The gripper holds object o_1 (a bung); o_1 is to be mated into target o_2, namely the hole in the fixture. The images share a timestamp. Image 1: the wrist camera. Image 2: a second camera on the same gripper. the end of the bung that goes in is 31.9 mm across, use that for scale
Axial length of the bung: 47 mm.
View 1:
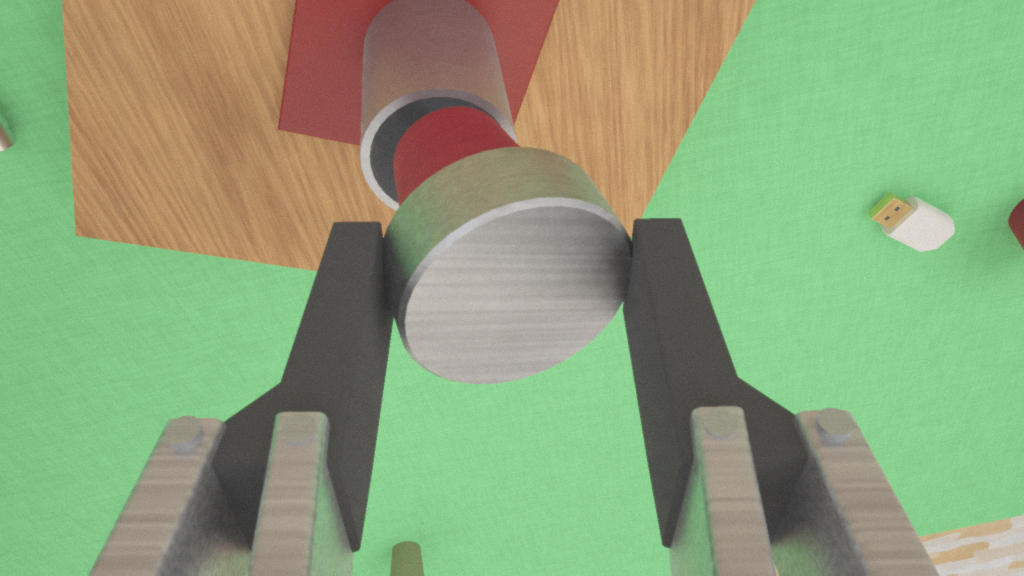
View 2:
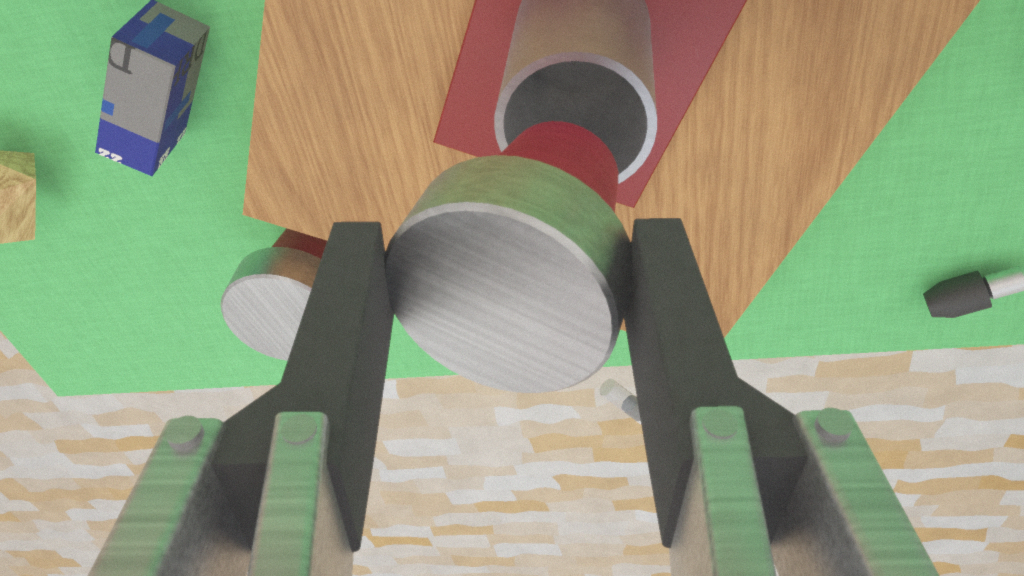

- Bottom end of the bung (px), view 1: [450, 158]
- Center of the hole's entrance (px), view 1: [440, 159]
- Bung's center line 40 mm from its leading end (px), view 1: [510, 278]
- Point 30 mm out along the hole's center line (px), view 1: [448, 242]
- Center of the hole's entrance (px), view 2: [574, 127]
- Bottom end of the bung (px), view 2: [562, 172]
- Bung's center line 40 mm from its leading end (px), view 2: [506, 286]
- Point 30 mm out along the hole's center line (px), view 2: [568, 207]
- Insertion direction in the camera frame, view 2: [0.10, -0.67, 0.73]
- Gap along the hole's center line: 9 mm
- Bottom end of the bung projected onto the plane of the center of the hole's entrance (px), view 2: [564, 150]
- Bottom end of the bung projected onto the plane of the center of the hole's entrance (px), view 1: [447, 135]
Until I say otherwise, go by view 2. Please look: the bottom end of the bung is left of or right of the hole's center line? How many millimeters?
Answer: Left, 2 mm
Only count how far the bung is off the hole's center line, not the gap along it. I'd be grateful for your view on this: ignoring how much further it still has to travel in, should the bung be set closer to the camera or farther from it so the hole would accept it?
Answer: closer
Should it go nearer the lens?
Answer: Yes
